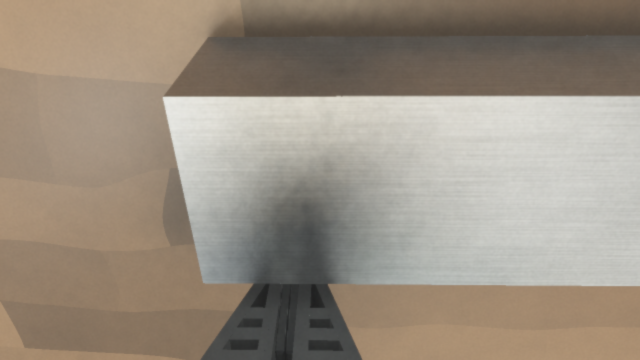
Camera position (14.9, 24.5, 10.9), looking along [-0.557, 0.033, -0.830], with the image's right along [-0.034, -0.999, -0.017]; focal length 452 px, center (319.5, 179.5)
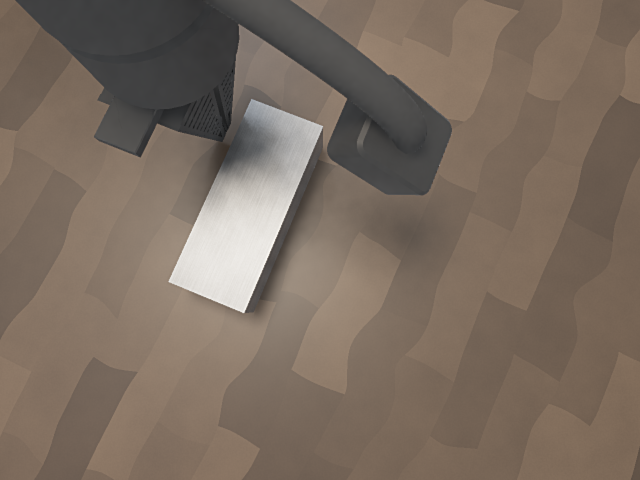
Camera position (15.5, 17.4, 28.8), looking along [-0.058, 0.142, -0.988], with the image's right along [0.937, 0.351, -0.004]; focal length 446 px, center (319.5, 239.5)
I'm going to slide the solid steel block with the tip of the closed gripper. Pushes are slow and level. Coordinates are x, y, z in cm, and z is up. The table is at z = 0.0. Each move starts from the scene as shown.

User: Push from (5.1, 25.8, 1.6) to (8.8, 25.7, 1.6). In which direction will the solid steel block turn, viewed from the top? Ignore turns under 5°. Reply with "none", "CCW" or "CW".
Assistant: CW

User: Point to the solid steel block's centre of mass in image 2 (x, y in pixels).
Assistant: (252, 208)

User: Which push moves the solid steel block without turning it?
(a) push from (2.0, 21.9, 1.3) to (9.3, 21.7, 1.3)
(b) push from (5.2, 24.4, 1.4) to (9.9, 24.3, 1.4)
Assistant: (a)

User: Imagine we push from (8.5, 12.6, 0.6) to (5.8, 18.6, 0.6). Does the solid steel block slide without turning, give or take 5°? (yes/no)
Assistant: no

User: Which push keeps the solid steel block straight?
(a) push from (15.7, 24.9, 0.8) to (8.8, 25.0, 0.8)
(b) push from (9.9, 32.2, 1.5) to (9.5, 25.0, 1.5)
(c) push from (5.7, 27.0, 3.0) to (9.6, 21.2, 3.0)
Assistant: (b)

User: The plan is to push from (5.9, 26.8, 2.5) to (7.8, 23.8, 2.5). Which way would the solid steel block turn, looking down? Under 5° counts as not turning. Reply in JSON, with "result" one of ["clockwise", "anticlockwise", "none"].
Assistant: {"result": "clockwise"}

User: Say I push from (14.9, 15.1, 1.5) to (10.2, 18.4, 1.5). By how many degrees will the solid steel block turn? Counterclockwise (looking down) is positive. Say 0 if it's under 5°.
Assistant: -18
